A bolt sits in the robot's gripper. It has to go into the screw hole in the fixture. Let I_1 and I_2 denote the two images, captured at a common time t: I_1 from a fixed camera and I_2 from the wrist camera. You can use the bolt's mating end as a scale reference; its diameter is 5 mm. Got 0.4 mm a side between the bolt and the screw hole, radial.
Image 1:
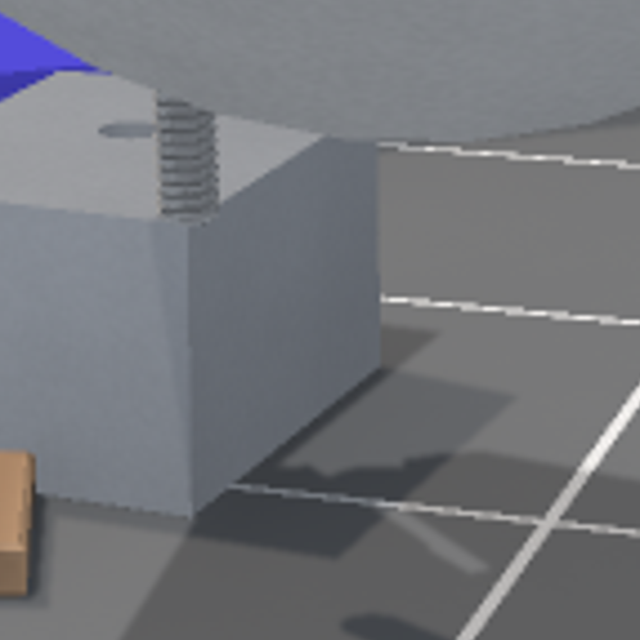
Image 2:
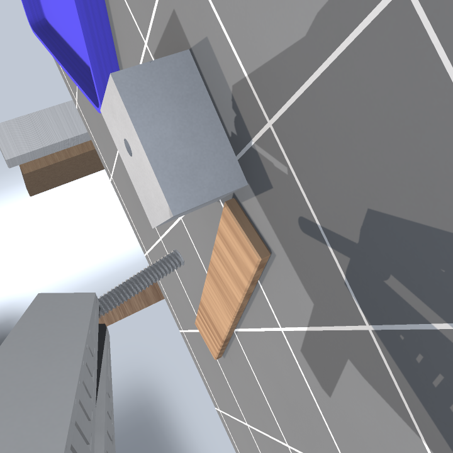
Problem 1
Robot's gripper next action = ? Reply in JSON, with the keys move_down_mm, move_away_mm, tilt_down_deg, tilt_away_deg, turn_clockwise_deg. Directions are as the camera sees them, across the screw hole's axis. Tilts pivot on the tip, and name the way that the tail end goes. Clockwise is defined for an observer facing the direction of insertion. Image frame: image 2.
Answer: {"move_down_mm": -33.9, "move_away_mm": 23.8, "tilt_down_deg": -7, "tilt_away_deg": 2, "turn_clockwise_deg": 0}
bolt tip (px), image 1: [188, 214]
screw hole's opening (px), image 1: [131, 130]
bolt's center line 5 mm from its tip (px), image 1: [185, 153]
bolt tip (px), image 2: [179, 256]
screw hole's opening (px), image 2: [128, 147]
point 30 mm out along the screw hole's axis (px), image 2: [30, 182]
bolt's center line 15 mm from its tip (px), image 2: [131, 287]
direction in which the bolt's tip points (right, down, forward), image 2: [0.79, -0.50, 0.36]
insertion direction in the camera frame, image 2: [0.86, -0.39, 0.34]
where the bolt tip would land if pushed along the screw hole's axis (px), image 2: [193, 250]
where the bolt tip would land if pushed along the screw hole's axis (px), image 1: [189, 266]

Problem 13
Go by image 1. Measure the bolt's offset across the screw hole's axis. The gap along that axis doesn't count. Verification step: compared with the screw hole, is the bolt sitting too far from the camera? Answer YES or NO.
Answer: NO

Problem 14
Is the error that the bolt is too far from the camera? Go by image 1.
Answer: No

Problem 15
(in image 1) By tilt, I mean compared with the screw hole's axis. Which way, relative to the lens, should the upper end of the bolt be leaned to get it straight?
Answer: Away from the lens
